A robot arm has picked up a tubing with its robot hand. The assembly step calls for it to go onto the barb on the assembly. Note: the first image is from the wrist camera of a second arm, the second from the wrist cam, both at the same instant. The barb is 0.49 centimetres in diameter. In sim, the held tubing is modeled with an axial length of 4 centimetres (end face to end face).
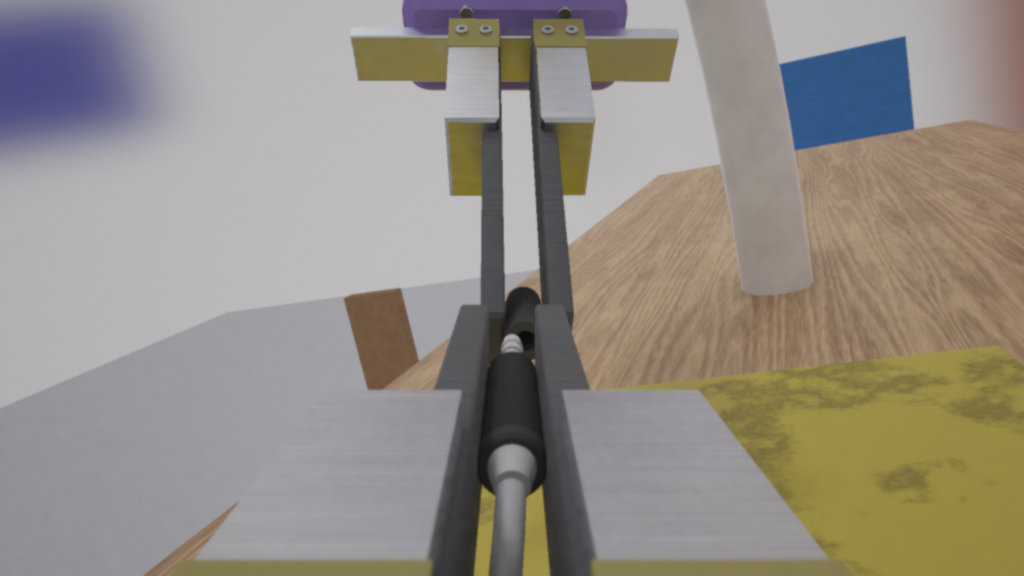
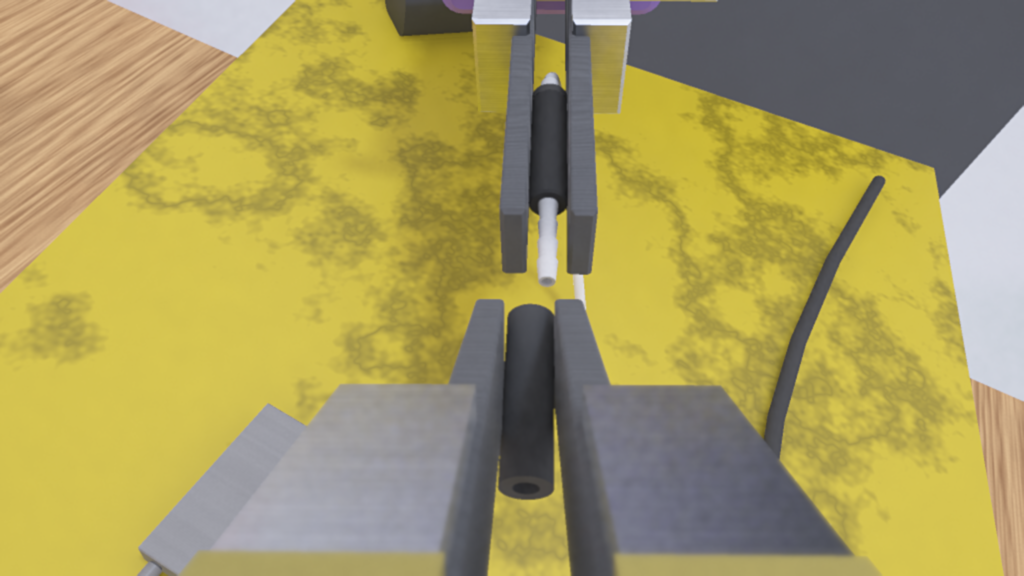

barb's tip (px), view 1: [512, 342]
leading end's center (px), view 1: [525, 340]
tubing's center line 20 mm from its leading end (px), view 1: [524, 320]
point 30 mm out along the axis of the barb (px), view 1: [512, 313]
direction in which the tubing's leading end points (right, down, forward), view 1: [0.00, 0.21, -0.98]
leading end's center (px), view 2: [531, 317]
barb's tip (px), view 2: [546, 281]
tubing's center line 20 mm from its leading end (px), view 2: [528, 396]
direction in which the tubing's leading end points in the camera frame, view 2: [0.04, -0.77, 0.63]
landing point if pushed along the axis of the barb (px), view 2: [532, 286]
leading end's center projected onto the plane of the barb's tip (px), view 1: [526, 350]

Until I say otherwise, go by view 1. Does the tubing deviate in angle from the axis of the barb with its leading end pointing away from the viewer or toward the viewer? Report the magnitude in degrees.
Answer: 1 degree away

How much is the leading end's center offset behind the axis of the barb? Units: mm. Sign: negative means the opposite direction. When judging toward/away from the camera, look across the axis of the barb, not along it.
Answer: +2

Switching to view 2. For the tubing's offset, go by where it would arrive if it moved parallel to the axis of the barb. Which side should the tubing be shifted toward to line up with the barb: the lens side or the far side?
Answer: the lens side

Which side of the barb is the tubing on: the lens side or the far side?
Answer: the far side

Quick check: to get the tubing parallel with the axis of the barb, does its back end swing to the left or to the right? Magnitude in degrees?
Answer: 0 degrees
